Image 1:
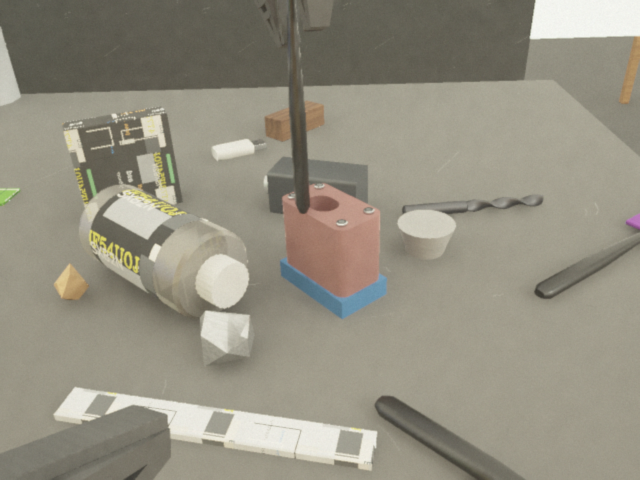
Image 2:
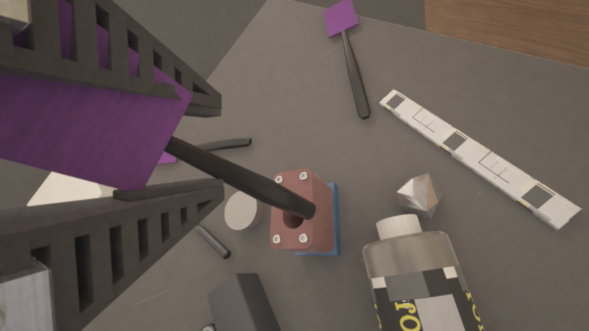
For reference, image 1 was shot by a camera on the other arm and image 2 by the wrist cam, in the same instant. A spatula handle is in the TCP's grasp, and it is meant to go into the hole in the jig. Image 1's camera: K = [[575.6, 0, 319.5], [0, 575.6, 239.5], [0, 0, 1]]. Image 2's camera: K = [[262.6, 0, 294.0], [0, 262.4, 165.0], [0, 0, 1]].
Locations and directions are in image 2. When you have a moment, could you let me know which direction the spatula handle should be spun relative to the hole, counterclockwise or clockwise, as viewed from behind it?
Counterclockwise
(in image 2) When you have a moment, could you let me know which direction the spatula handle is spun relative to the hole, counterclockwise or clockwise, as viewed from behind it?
Clockwise
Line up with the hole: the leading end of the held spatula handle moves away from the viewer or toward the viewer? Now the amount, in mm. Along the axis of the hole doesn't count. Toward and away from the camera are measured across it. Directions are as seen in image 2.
11.2 mm away
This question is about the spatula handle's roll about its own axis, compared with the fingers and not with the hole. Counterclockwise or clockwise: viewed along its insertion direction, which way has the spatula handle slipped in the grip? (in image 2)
It has slipped clockwise in the grip.
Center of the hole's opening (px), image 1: (322, 203)
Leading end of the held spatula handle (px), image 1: (302, 210)
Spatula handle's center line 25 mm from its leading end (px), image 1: (300, 164)
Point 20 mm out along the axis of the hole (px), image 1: (321, 167)
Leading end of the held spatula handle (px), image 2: (311, 212)
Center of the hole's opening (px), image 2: (293, 213)
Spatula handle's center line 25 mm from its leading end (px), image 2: (293, 203)
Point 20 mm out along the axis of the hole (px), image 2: (277, 206)
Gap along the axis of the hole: 0.1 mm
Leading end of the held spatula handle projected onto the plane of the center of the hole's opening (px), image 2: (312, 212)
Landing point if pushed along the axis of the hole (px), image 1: (302, 211)
